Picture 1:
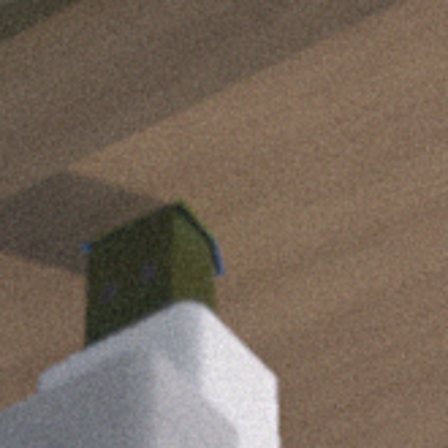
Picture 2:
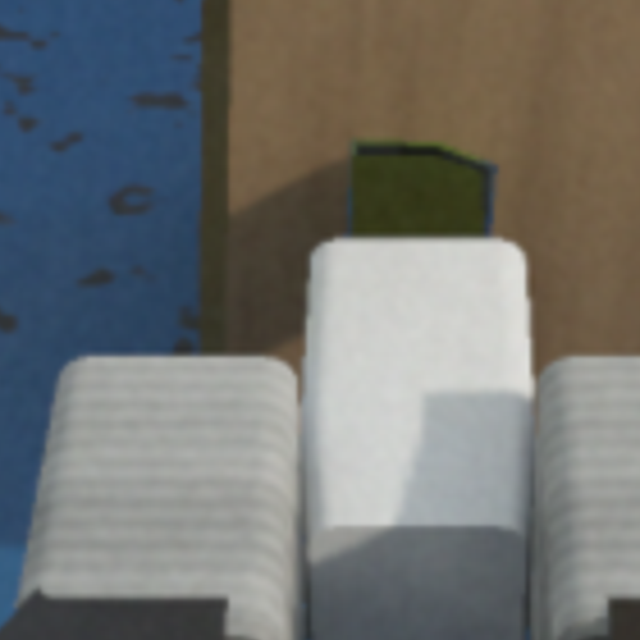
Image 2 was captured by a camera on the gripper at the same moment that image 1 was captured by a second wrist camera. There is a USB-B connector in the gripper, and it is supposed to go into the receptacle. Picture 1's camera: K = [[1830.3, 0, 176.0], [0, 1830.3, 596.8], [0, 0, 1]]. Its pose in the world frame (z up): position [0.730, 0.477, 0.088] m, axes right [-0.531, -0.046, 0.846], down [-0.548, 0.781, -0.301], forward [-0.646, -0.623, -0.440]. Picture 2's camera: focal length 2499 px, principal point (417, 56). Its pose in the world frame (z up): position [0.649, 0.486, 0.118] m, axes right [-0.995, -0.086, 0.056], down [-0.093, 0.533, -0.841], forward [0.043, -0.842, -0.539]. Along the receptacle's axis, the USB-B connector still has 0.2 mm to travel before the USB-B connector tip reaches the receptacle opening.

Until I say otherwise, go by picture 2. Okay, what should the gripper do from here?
Turn the USB-B connector 3° clockwise, as seen from its back end. Then slide it straight in.
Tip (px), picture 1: (158, 256)
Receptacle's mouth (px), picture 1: (160, 255)
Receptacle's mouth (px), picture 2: (420, 206)
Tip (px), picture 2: (417, 209)
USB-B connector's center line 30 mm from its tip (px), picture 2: (417, 583)
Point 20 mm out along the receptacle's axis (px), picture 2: (421, 438)
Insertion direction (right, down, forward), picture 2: [0.00, -0.54, 0.84]
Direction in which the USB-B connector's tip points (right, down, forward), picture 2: [0.00, -0.54, 0.84]
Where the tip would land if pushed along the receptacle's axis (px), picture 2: (417, 207)
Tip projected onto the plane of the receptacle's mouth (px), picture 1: (158, 254)
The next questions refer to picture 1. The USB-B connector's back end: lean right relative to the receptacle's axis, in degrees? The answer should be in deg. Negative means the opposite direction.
0
